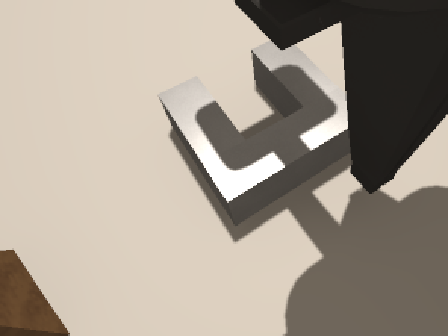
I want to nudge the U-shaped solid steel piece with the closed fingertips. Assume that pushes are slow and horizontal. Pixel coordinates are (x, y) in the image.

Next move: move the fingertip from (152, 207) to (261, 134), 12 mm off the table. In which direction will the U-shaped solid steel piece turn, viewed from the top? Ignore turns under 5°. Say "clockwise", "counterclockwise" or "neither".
neither
